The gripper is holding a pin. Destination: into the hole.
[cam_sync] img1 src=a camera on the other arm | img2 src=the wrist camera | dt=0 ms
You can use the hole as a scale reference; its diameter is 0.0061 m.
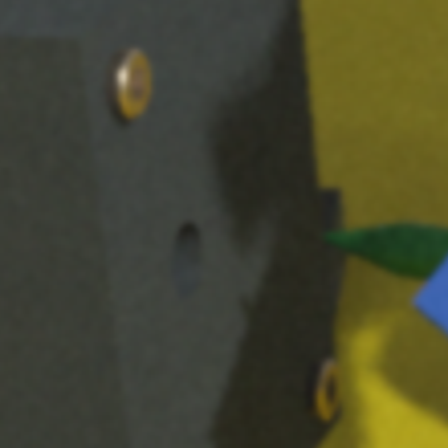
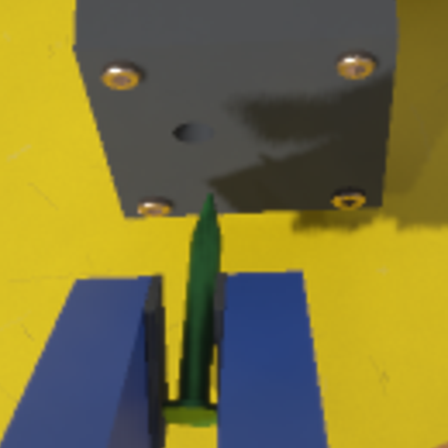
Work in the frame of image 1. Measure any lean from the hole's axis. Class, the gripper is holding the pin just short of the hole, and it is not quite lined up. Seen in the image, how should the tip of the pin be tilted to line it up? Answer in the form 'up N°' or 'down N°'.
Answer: down 4°

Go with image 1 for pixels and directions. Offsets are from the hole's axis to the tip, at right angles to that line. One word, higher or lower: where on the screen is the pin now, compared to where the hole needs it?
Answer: higher

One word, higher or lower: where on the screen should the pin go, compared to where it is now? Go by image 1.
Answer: lower

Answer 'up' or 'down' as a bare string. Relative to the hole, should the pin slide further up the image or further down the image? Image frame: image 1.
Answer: down

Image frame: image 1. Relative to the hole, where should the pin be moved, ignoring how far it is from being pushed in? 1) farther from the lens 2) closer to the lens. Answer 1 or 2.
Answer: 2

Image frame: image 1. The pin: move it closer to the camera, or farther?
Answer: Closer

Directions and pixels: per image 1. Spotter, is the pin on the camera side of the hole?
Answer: No
